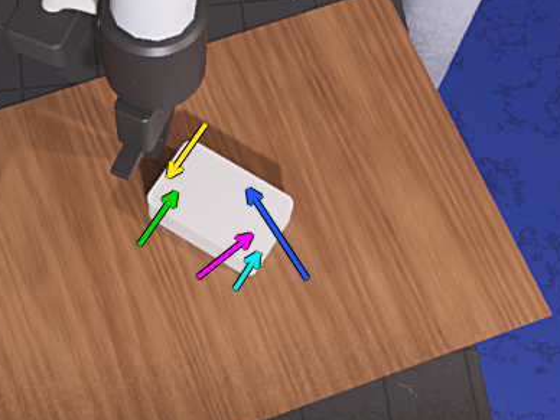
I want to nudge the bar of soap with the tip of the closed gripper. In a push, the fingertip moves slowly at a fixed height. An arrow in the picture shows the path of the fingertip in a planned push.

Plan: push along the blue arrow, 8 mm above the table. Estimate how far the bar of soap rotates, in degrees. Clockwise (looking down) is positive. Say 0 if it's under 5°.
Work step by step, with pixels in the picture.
The push goes from (306, 277) to (249, 190).
In the picture, it goes mostly up.
The center of mass is at (219, 207).
The push's line passes right of the center of mass.
Pushing up, right of the center of mass, turns it counterclockwise.
Answer: -23
